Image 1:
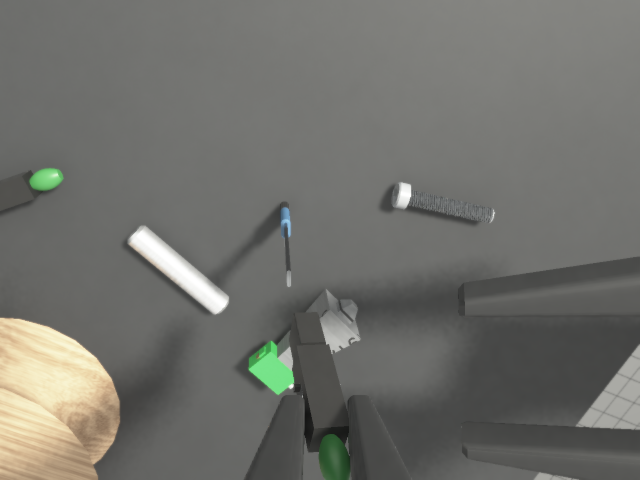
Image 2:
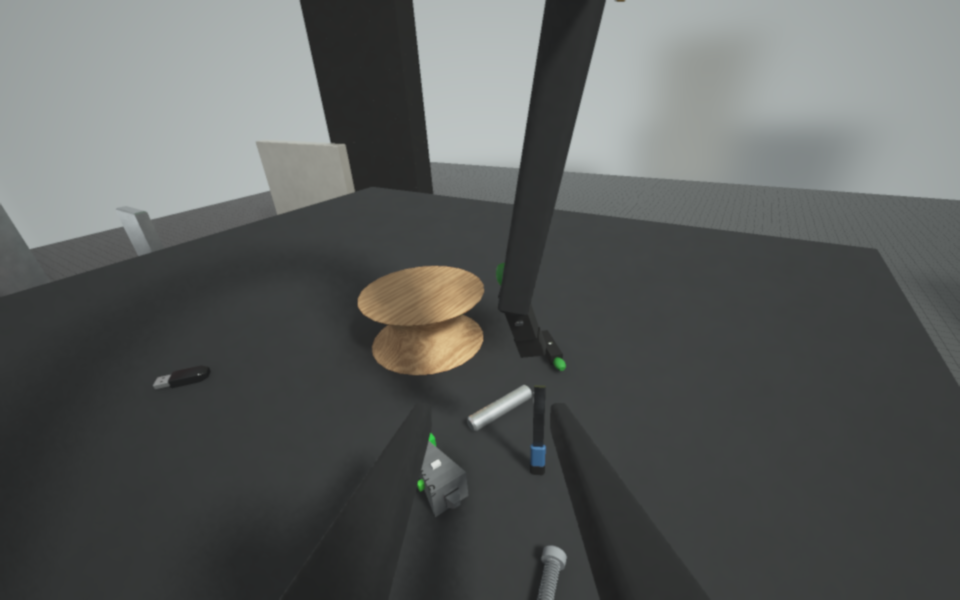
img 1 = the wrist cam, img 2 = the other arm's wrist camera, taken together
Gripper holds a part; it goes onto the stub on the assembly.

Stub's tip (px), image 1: [288, 278]
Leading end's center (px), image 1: [303, 326]
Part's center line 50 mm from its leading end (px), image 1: [335, 465]
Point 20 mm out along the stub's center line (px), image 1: [290, 305]
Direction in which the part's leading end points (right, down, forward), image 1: [-0.19, -0.61, 0.77]
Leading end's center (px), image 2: [533, 351]
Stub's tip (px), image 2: [539, 386]
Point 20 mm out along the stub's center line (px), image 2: [540, 358]
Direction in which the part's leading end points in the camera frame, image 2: [0.32, 0.79, 0.53]
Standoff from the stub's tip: 27.2 mm
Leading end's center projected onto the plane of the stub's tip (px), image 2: [532, 390]
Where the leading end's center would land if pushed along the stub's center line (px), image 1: [299, 287]
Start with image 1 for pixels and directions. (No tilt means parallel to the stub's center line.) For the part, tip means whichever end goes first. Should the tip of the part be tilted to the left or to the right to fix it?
The tip should be tilted to the right.
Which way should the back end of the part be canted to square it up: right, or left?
It should be canted left.
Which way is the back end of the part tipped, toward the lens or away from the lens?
Away from the lens
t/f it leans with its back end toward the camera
false
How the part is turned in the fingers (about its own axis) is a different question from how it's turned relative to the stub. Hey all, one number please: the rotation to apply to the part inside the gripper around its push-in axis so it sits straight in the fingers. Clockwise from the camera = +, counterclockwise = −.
-9.2°
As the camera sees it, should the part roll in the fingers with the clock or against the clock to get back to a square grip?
against the clock
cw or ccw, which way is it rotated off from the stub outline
cw
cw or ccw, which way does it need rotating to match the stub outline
ccw
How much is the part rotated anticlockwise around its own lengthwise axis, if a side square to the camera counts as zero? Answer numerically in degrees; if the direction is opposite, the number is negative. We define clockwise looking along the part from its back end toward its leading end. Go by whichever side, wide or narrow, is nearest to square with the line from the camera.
-17.0
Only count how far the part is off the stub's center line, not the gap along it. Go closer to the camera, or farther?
Closer.
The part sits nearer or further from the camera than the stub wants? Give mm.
Further, 4.2 mm.
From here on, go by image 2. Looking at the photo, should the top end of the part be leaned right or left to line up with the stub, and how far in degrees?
Right, 15.4°
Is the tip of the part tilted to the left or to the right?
The tip is tilted to the right.
